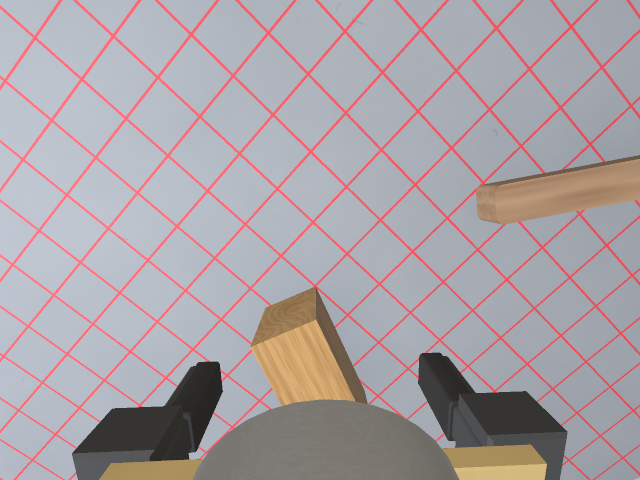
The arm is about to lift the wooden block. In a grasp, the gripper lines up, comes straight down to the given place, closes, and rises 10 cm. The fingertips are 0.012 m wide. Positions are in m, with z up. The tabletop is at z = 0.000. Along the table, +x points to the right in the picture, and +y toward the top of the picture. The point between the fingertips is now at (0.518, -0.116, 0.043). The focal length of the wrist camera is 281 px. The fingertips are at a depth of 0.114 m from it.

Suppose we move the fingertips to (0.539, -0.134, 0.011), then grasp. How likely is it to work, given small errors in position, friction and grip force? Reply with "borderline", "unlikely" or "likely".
borderline

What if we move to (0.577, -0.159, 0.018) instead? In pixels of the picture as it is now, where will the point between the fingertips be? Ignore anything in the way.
(430, 412)

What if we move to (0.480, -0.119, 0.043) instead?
(227, 381)
